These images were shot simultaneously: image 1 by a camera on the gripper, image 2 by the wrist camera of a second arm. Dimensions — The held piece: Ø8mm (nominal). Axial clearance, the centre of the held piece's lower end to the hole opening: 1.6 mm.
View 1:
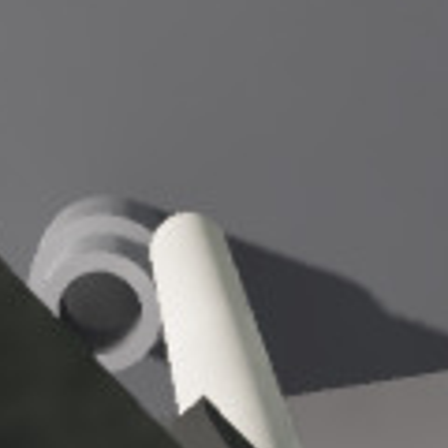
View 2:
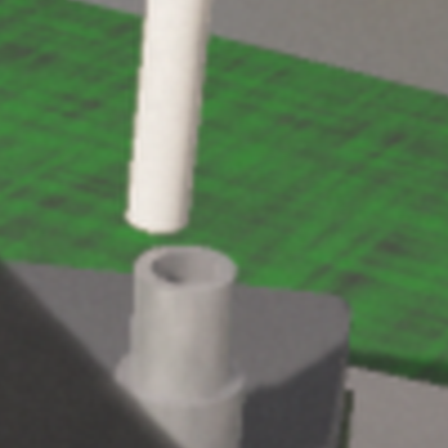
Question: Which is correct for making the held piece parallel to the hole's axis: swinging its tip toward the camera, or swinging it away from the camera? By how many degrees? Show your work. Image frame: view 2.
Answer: If it were straight, the held piece would be seen about 64° from end-on
It's seen about 65° from end-on
Its rear end leans 65 - 64 = 1° away from the camera, so its tip points toward the camera
Answer: Away, 1°

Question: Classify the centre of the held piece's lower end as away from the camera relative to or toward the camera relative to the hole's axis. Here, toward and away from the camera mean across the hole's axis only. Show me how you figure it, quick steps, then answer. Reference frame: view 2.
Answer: Tip at (158, 218), hole at (185, 268)
Gap along the axis ≈ 1.6 mm
Pushed straight in, it lands at (157, 228)
Its miss has a component of 38.4 px away from the camera
Scale that way ≈ 3.47 px/mm
Offset = 38.4 / 3.47 = 11.1 mm
Answer: Away
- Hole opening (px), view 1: (99, 313)
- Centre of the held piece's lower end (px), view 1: (188, 250)
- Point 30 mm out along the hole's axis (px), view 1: (90, 366)
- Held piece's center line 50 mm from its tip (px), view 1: (218, 361)
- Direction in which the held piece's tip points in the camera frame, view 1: [-0.04, -0.26, 0.96]
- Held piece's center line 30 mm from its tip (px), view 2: (179, 4)
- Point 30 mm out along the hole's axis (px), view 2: (194, 51)
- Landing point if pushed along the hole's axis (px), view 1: (188, 248)

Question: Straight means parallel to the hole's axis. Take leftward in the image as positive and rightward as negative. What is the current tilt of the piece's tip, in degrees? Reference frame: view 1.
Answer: 2°

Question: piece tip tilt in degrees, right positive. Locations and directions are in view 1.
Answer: -2

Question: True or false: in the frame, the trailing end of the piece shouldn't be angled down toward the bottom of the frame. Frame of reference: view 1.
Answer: True

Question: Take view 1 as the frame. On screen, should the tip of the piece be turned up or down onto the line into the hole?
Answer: down
